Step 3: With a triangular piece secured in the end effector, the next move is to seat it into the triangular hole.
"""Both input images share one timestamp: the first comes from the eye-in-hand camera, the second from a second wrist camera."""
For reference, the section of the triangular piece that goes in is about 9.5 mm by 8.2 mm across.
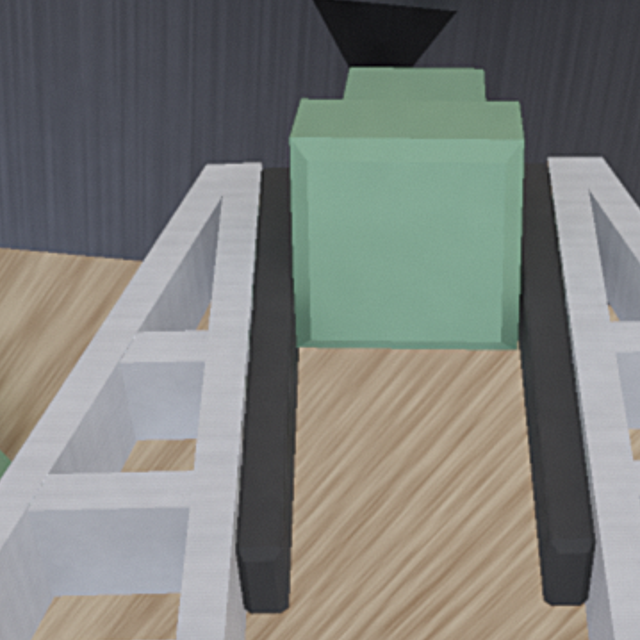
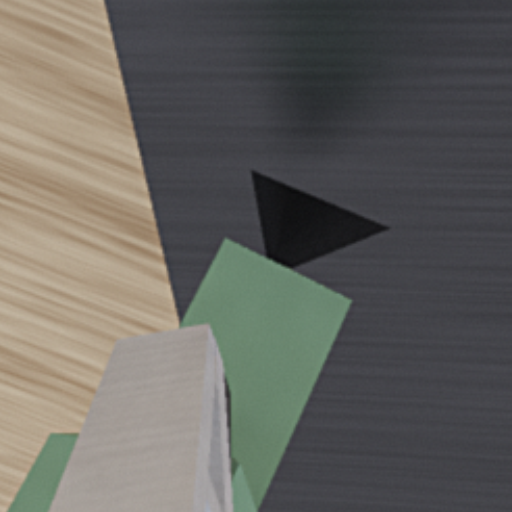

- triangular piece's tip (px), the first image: [416, 104]
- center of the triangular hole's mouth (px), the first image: [380, 42]
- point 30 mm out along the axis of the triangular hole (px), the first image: [353, 261]
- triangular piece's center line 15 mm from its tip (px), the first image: [411, 175]
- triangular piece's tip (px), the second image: [278, 289]
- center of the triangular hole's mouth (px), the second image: [303, 226]
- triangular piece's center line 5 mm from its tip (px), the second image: [252, 342]
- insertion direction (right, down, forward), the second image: [0.19, -0.72, 0.67]
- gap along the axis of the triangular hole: 9 mm
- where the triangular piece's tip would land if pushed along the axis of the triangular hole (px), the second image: [298, 195]
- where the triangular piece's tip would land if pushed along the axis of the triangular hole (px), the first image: [420, 46]

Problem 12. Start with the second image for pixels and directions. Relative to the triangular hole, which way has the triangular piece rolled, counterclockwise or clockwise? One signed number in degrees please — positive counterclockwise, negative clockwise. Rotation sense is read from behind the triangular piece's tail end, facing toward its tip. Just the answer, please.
5

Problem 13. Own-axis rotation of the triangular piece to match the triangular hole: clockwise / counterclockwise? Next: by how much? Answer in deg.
clockwise, 5 degrees

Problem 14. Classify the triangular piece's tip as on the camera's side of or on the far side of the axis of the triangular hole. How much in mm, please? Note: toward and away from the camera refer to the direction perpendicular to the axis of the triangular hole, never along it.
camera's side, 3 mm

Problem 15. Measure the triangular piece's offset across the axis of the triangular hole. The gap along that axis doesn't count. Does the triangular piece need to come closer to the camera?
No.

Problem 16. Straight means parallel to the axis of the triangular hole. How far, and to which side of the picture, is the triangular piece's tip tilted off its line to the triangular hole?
11° to the right

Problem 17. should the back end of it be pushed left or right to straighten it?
right

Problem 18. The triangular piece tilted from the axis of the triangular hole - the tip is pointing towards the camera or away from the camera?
towards

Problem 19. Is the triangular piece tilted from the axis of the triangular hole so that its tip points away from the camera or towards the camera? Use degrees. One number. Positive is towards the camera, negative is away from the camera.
3

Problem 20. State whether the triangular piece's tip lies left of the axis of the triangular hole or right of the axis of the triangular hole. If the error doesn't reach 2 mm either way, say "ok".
ok

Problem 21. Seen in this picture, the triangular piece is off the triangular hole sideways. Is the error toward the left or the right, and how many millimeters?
Toward the left, 1 mm

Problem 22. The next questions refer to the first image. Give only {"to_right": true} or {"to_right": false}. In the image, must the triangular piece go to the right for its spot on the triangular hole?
{"to_right": false}
